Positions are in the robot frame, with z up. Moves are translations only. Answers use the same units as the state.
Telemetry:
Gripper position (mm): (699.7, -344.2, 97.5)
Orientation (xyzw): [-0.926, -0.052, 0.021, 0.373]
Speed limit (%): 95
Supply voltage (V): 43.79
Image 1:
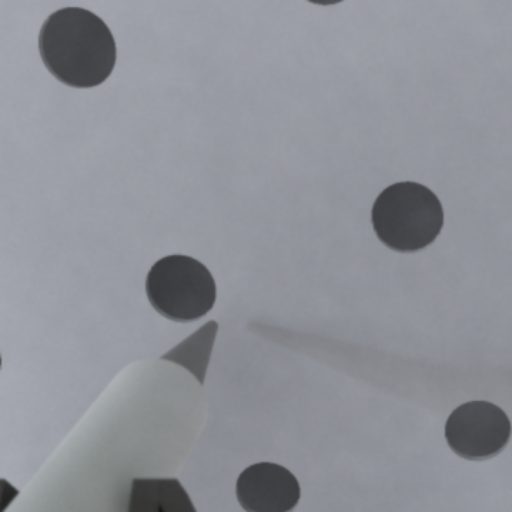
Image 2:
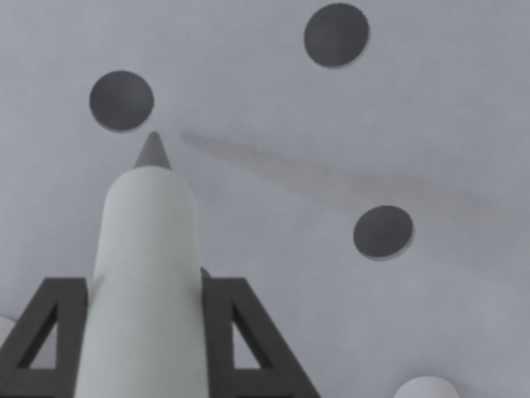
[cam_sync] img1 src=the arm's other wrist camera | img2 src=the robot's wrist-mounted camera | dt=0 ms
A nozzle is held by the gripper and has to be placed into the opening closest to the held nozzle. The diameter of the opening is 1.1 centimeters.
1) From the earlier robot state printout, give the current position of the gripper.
(699.7, -344.2, 97.5)
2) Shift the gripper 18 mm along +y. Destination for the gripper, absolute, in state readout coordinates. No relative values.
(699.7, -326.2, 97.5)
